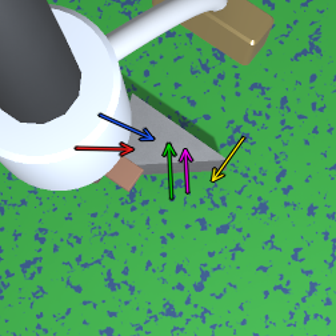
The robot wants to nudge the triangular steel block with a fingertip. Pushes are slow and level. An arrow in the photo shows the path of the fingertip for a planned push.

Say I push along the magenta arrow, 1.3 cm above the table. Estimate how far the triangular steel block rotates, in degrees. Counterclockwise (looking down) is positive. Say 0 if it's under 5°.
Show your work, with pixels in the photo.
The push goes from [187, 192] to [185, 149].
In the photo, it goes mostly up.
The center of mass is at [157, 145].
The push's line passes right of the center of mass.
Pushing up, right of the center of mass, turns it counterclockwise.
Answer: 30
